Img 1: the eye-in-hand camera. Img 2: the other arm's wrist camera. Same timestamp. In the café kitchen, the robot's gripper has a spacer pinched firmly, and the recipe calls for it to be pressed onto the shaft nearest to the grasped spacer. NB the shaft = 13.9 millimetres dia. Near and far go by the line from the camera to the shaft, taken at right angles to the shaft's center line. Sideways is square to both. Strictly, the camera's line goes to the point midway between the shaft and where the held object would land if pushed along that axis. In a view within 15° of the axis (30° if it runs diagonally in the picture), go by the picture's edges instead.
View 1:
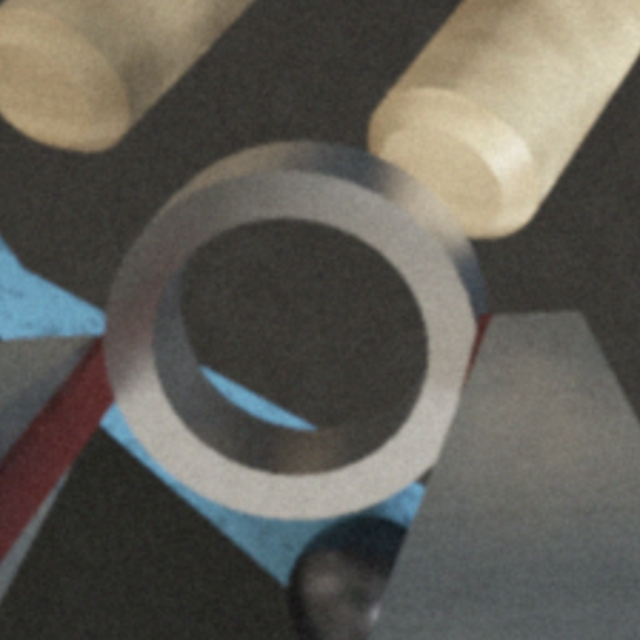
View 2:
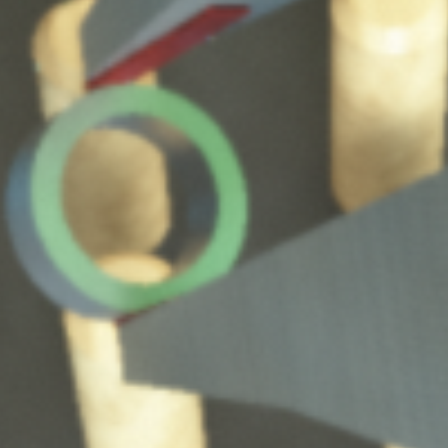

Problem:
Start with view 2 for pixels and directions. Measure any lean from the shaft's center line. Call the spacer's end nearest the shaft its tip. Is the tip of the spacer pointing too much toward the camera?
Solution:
No
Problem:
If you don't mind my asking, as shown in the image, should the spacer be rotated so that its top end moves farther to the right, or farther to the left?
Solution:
Its top end should move 23° farther to the left.
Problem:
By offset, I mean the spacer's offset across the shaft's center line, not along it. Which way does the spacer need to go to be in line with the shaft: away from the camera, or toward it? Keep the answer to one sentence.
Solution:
It needs to go toward the camera.
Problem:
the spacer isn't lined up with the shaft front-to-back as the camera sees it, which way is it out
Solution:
back, away from the camera
